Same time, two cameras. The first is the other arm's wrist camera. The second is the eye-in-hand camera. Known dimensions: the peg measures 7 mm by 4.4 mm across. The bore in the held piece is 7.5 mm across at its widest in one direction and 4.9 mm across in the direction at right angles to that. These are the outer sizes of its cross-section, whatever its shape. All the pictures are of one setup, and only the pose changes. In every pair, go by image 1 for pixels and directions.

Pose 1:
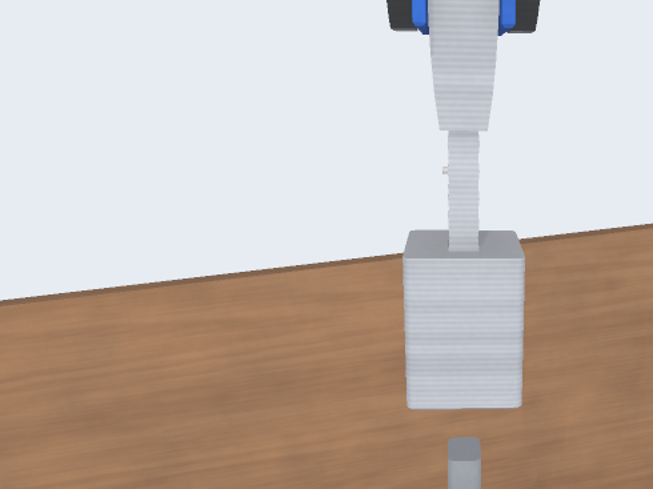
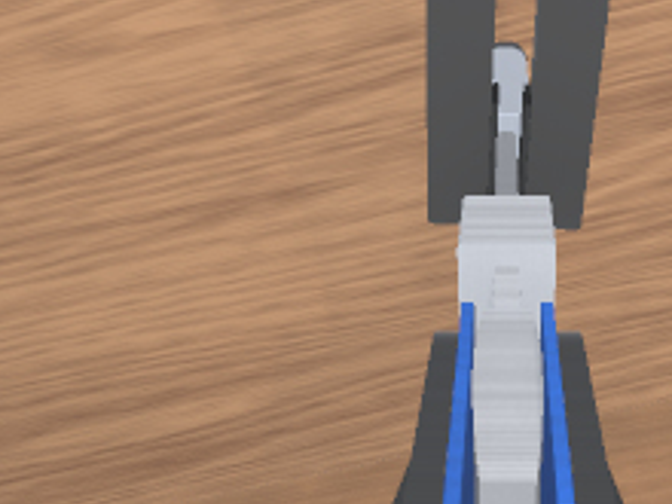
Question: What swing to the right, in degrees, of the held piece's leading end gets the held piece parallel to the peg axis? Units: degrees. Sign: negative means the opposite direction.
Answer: 0.0
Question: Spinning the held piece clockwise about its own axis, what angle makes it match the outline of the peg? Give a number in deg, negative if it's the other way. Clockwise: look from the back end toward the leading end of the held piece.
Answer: 0.0
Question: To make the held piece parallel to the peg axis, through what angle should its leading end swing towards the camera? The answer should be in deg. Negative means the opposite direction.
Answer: 0.0
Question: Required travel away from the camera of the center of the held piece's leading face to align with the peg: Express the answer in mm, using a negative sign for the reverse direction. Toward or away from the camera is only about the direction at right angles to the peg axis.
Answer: 0.0
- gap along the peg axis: 9.3 mm

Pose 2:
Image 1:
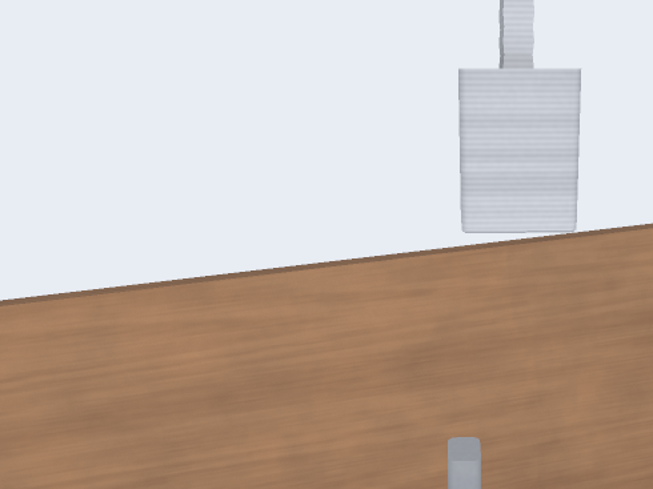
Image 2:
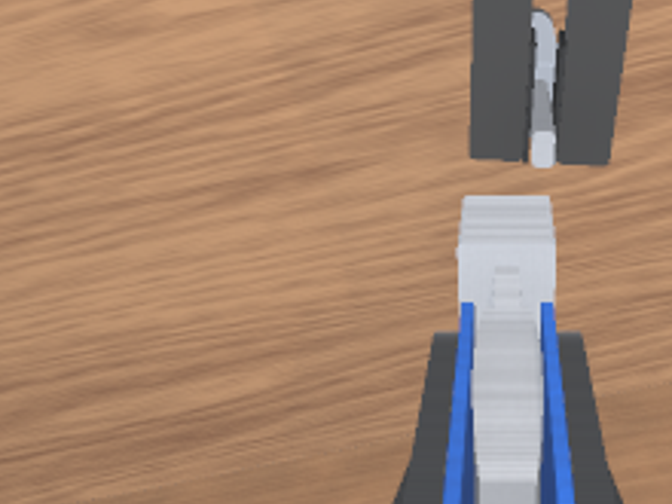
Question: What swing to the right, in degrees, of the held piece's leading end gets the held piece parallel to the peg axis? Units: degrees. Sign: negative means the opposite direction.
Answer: -0.8
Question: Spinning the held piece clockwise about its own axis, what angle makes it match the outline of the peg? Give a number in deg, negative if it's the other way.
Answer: 0.0
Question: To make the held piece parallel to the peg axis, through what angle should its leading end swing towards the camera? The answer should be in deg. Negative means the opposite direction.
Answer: +0.1
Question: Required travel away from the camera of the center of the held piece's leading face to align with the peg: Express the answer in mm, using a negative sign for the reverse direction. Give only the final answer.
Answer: -6.4
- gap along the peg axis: 29.6 mm
